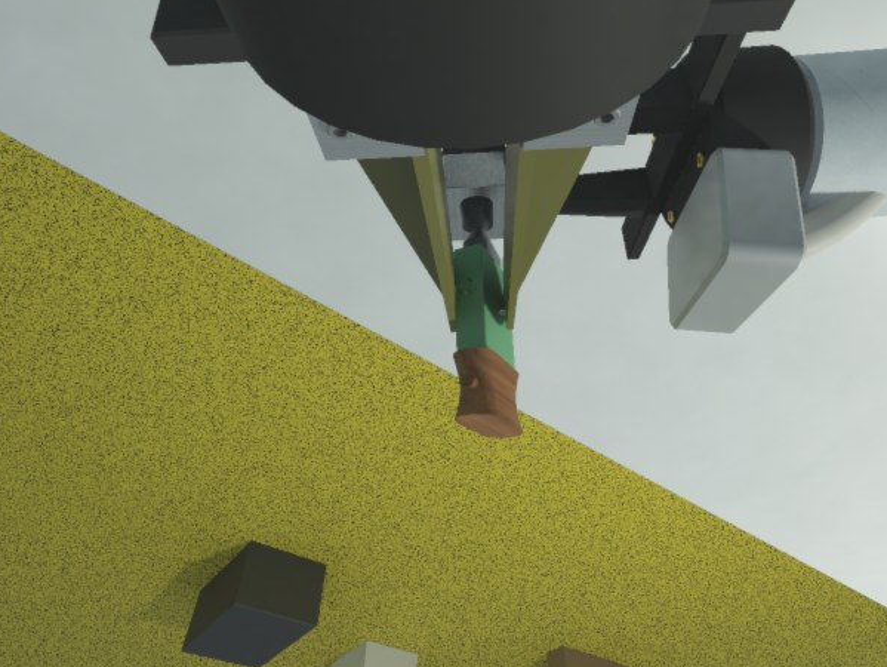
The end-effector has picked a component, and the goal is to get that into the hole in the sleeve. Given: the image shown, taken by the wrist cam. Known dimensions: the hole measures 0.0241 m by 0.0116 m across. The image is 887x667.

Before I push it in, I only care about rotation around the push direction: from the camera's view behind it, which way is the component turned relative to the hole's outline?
Counterclockwise
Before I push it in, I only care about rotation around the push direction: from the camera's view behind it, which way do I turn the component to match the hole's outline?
Clockwise
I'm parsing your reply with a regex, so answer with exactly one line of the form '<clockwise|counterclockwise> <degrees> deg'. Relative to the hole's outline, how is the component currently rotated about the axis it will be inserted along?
counterclockwise 20 deg
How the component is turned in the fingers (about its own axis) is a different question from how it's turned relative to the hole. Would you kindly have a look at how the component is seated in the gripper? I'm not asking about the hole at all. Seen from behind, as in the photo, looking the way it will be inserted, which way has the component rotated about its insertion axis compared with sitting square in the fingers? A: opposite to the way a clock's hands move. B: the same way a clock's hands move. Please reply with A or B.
A
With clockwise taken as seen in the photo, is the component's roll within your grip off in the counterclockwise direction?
Yes
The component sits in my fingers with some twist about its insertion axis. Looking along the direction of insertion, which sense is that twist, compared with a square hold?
Counterclockwise
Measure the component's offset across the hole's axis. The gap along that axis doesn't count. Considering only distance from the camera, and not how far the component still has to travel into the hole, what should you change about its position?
Move it farther from the camera
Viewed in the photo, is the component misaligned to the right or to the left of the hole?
Right
